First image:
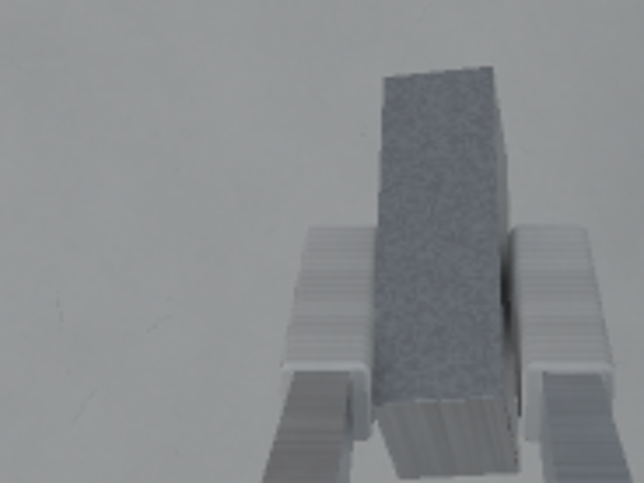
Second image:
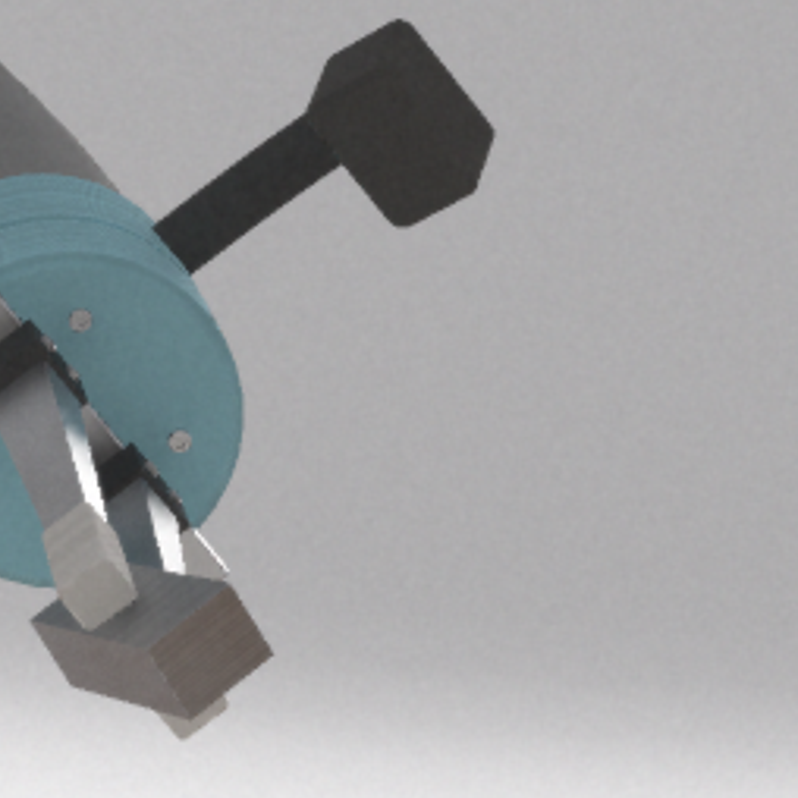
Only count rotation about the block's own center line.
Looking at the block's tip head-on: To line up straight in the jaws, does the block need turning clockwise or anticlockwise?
anticlockwise

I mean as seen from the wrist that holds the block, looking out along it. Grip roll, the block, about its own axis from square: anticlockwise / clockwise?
anticlockwise
